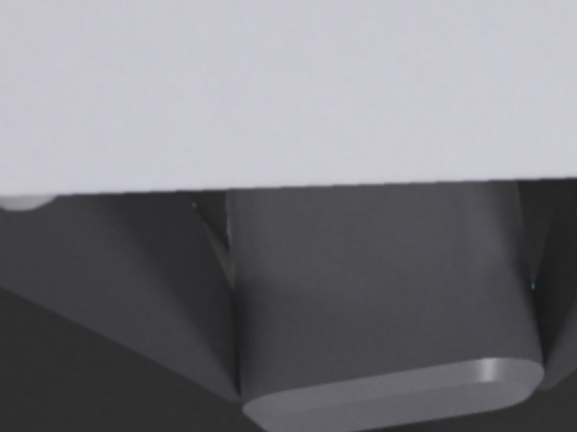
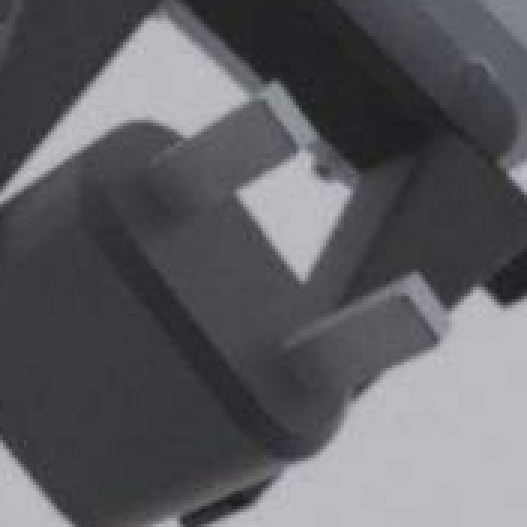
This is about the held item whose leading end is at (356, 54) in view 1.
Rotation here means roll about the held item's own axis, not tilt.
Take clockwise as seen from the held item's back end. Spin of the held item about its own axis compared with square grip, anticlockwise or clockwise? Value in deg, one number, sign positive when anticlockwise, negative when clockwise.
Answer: 12

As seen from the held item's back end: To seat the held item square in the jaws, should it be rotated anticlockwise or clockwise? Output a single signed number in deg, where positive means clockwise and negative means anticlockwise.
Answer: 12

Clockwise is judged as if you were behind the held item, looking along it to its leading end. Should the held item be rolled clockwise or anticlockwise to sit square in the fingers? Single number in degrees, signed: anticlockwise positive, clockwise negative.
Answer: -12

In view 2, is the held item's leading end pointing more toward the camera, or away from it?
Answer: toward
